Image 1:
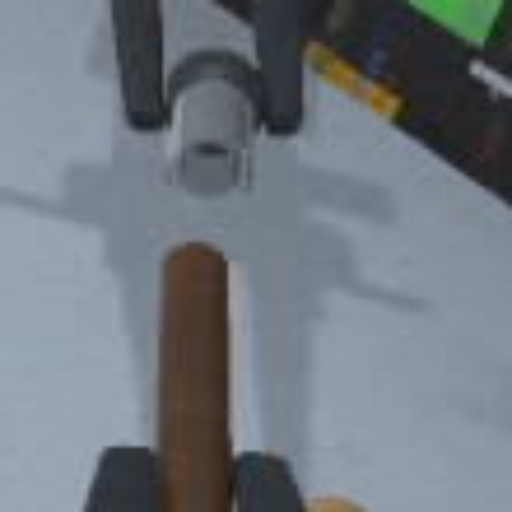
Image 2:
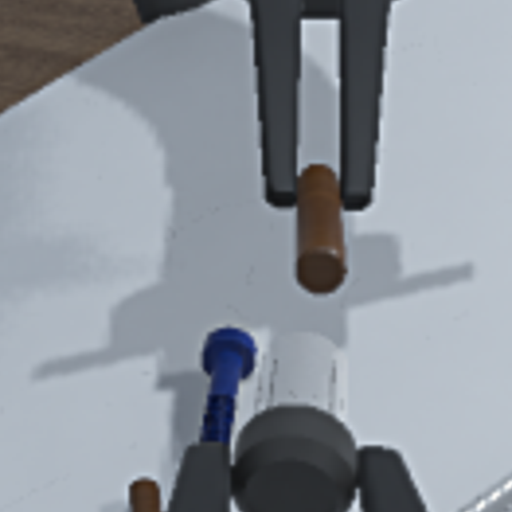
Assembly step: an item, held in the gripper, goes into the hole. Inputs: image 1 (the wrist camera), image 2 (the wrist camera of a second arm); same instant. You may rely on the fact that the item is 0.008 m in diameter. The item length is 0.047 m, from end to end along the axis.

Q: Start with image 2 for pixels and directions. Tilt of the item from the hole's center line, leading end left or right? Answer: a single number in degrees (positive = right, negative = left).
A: 2.2
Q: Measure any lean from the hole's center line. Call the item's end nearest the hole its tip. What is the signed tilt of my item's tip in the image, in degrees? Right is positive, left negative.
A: 2.2°
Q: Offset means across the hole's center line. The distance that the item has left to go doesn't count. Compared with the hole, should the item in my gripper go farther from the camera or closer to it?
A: It should go farther from the camera.
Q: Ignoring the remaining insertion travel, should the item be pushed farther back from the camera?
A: Yes.
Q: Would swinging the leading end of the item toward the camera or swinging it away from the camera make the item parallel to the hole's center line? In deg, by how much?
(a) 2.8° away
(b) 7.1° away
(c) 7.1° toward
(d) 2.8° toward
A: b
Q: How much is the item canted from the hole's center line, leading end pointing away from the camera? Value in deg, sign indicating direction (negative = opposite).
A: -7.1
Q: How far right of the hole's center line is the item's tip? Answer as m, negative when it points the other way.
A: 0.0010
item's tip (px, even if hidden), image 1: (194, 265)
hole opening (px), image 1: (209, 174)
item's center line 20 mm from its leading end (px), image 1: (193, 378)
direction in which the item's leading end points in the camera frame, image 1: [0.01, -0.58, 0.81]
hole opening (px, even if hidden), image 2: (304, 368)
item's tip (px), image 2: (320, 272)
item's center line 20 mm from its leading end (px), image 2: (319, 229)
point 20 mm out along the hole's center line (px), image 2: (311, 297)
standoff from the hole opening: 0.0258 m
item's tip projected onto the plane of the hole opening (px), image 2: (312, 361)
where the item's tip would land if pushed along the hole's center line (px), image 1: (202, 165)
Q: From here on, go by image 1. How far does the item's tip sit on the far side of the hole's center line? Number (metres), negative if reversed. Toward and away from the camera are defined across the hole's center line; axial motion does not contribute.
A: -0.0013
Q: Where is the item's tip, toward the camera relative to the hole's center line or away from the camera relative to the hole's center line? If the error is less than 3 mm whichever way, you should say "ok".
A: ok
